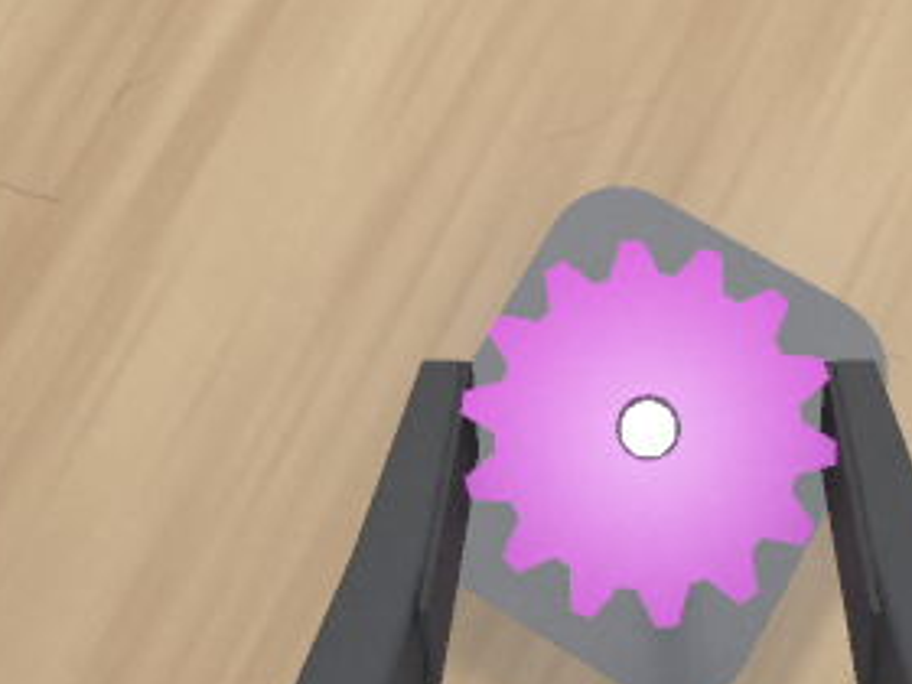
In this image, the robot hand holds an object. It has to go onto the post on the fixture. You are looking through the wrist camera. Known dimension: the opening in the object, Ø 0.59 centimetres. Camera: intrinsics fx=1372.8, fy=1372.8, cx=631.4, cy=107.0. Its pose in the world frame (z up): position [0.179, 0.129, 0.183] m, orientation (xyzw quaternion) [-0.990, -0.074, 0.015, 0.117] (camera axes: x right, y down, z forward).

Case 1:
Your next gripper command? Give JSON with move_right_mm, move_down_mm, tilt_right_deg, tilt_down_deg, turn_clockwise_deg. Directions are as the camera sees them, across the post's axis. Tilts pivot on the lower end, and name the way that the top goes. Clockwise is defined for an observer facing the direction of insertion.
{"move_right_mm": 0.0, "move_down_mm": 0.0, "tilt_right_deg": 0, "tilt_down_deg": 0, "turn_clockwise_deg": 0}

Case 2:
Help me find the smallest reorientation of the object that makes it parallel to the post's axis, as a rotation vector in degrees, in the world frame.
[0, 0, 0]

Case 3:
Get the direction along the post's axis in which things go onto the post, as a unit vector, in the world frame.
[0.00, 0.00, -1.00]
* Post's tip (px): (648, 429)
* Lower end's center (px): (648, 428)
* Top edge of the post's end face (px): (648, 402)
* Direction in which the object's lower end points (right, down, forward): [0.01, 0.23, 0.97]
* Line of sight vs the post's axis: 0°
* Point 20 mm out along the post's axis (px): (648, 428)

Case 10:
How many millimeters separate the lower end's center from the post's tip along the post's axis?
Unclear when looking along the axis: probably 3 to 19 mm. A look from the side would help.
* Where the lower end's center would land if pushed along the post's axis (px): (648, 429)
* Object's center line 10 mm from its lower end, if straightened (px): (648, 428)
